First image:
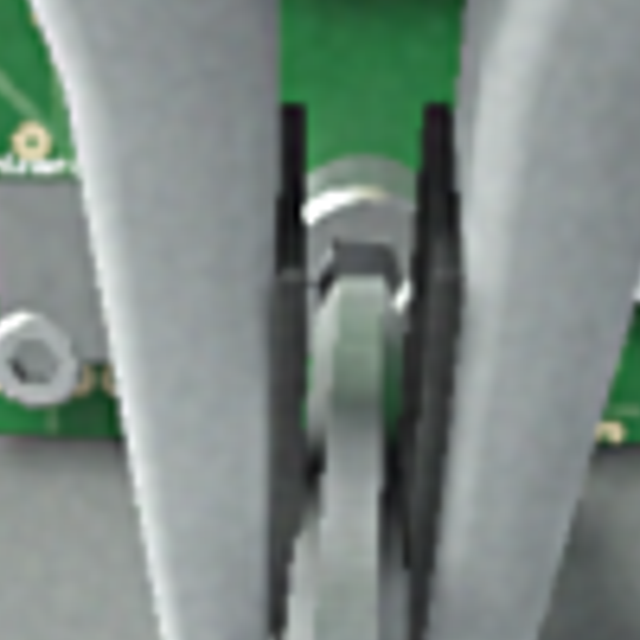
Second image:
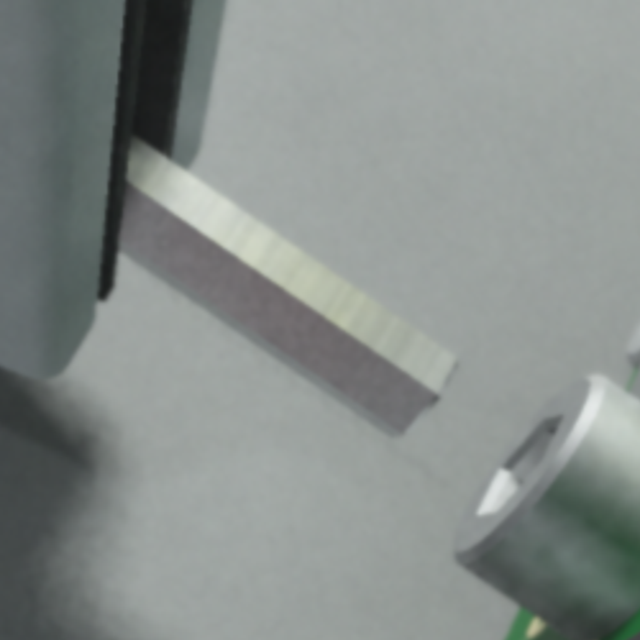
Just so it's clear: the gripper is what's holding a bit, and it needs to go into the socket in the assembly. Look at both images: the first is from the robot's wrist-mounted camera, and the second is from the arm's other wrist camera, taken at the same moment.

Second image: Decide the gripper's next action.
It's lined up and straight, so guide it straight in.
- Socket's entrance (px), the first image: [360, 285]
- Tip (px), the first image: [359, 315]
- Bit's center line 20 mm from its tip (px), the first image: [352, 481]
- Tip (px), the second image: [428, 401]
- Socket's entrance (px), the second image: [520, 465]
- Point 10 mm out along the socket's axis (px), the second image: [324, 332]
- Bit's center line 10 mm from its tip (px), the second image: [234, 268]
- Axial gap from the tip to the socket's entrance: 5 mm
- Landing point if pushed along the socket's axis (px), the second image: [520, 464]
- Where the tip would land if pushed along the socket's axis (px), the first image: [360, 283]

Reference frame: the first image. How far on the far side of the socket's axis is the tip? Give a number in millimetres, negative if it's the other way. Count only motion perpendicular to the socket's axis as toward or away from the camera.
0
